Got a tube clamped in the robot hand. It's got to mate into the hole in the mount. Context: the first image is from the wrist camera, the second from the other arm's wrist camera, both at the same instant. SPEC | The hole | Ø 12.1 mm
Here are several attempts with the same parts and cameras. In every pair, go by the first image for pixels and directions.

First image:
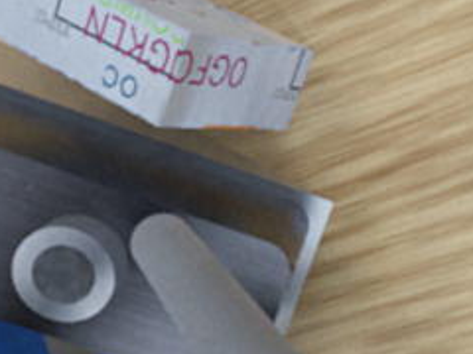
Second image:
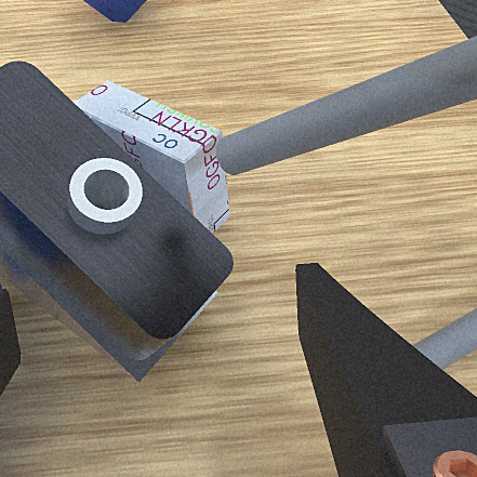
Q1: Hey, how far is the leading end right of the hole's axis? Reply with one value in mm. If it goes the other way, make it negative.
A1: 25
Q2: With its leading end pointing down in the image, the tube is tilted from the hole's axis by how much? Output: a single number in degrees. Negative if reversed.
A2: -1

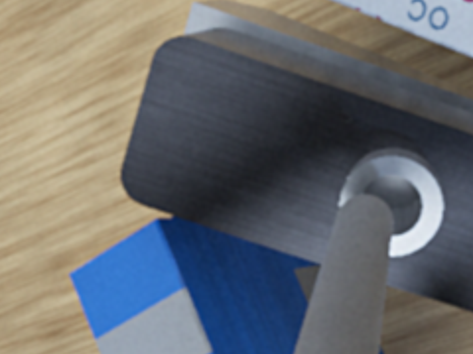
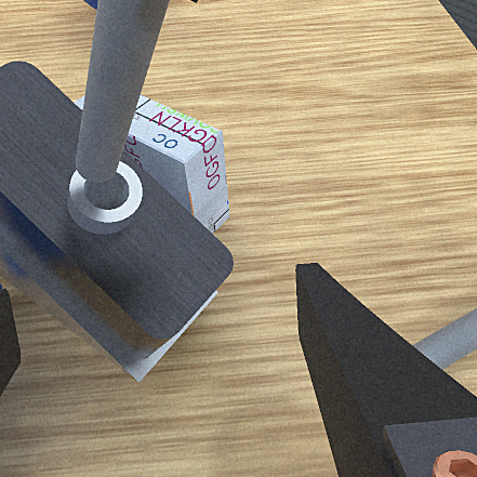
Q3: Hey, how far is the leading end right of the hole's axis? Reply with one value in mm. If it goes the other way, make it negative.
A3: -4
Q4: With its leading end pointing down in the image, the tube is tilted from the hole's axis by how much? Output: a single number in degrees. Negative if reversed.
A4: -4

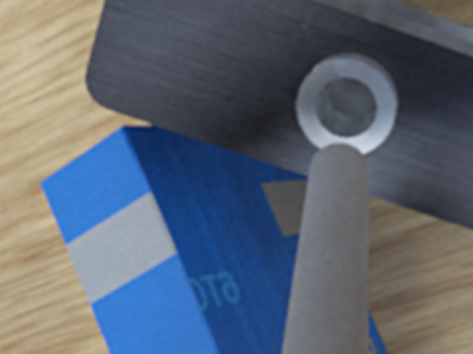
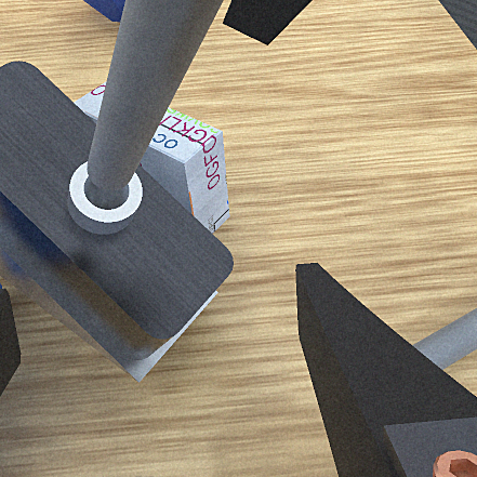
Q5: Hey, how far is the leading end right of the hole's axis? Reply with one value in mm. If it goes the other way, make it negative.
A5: 1
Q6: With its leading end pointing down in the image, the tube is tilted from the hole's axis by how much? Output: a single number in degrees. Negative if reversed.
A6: -10

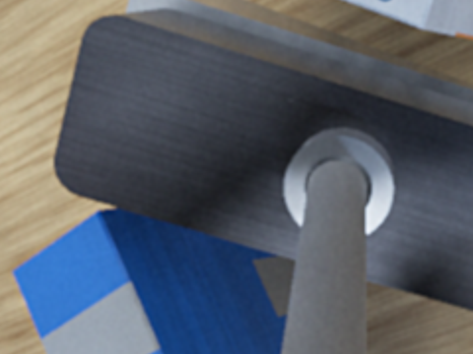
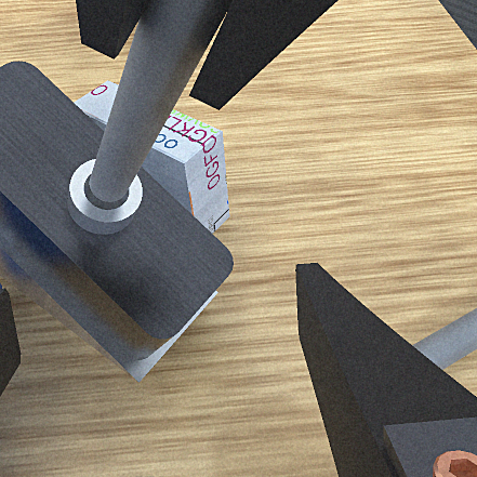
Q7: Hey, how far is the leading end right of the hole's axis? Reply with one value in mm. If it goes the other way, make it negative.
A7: 0
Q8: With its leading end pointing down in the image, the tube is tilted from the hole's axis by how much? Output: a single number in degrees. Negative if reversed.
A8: -8

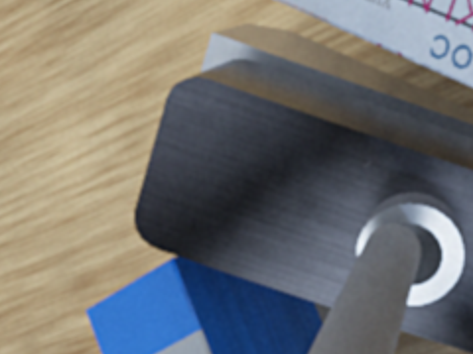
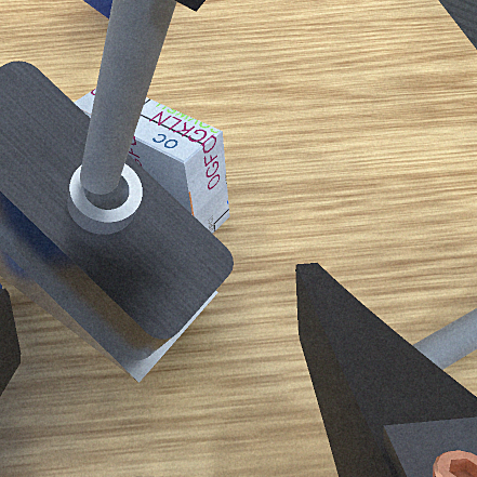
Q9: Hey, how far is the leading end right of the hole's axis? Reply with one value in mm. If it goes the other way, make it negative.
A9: -3
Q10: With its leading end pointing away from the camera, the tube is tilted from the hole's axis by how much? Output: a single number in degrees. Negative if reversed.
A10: 1

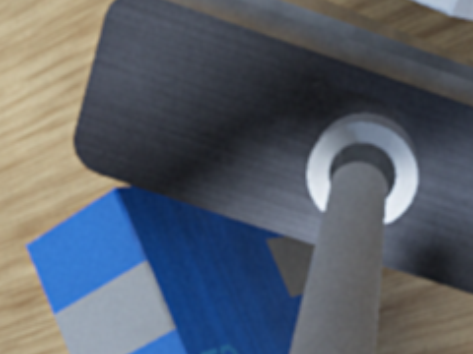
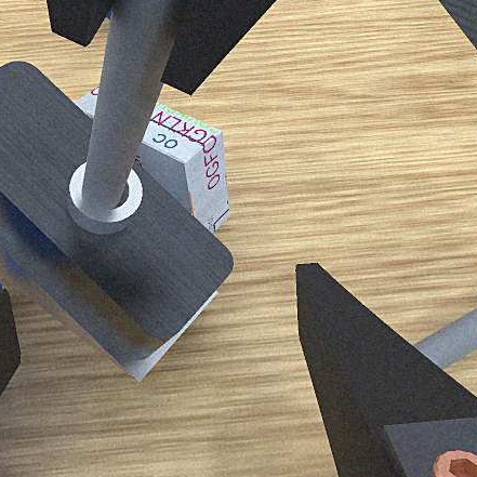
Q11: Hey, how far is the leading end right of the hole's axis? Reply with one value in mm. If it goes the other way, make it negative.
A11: -1
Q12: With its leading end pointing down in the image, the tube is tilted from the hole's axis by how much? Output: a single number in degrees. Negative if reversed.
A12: -6
